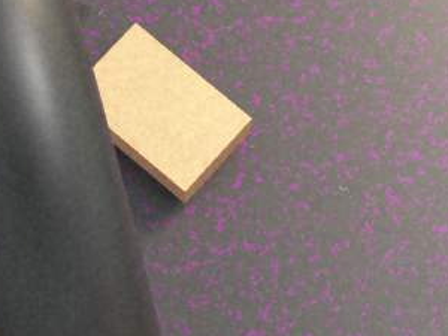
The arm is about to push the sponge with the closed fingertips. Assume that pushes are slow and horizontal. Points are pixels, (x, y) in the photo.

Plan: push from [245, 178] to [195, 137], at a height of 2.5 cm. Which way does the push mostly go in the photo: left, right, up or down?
left

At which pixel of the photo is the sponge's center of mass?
[160, 113]

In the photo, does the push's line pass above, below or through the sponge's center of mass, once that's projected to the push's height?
Through it

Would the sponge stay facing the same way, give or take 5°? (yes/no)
yes
